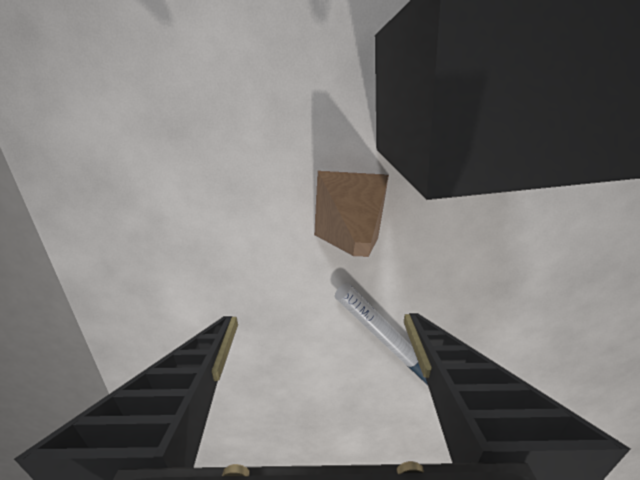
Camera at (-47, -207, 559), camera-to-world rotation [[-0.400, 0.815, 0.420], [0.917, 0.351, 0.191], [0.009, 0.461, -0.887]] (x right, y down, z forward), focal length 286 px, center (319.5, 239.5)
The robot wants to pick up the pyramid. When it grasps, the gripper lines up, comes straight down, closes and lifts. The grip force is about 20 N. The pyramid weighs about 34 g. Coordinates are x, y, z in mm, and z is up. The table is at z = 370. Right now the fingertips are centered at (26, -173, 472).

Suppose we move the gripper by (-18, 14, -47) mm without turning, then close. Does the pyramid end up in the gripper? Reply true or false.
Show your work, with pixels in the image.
Open fingertips: (295, 242) and (420, 240)
Their height above the table: 55 mm
Way in: clear.
The fingers overlap it by 7 mm from their tips.
Width at the pads: 12 mm
Once gripped, the pads press on it about 20° from head-on.
Weight: about 34 g
Center of mass: (352, 216), 1 mm horizontally from the middle of where it's gripped
The pads can hold that.
Answer: true

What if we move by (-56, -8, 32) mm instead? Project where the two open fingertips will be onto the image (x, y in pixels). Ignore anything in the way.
(240, 230) and (551, 225)

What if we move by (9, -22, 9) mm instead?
(167, 336) and (347, 334)

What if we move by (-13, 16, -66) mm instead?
(298, 234) and (409, 232)

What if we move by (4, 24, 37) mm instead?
(282, 437) and (498, 434)

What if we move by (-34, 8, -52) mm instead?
(295, 206) and (422, 204)

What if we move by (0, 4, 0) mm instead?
(248, 323) and (412, 320)

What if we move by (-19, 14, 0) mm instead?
(286, 295) and (460, 292)
